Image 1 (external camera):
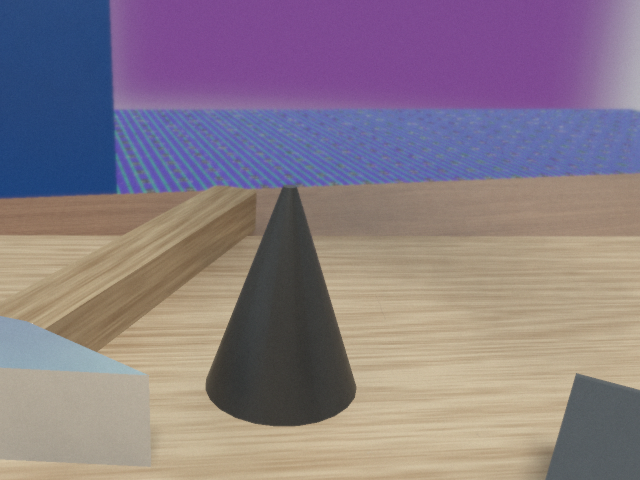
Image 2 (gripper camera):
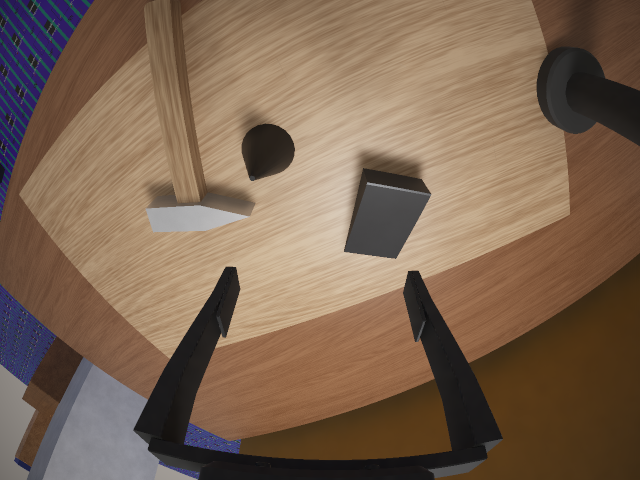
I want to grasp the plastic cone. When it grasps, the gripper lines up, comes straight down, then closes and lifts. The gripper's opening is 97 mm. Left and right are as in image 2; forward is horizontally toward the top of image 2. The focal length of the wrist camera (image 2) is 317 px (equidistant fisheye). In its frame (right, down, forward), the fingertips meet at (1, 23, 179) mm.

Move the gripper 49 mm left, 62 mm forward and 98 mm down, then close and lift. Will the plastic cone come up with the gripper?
No.

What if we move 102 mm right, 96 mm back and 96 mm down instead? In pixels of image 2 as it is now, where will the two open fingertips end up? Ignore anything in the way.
(376, 289) and (464, 288)

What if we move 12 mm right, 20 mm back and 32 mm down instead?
(269, 271) and (408, 273)

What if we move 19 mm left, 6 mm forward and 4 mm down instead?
(208, 264) and (373, 268)

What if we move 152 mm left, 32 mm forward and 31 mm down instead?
(64, 209) and (164, 206)
